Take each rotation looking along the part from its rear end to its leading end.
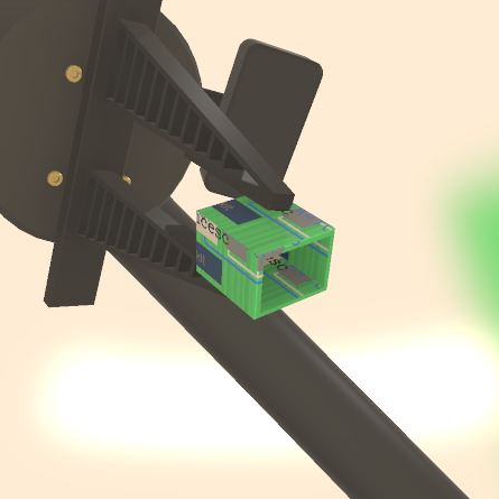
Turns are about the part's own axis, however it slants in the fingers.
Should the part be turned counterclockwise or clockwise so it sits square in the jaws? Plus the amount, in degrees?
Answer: 18.0° counterclockwise
